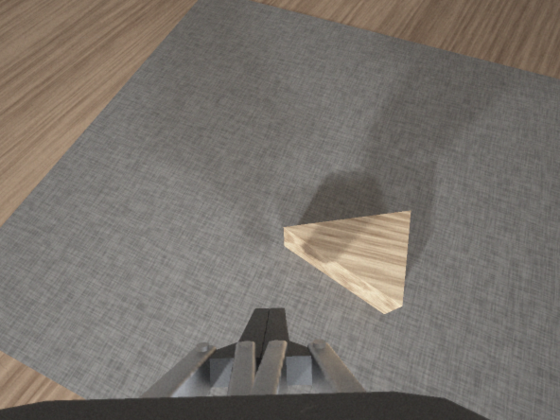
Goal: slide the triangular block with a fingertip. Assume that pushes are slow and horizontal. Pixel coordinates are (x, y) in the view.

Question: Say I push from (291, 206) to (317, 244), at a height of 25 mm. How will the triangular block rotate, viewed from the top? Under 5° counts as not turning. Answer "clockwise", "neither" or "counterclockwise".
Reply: counterclockwise
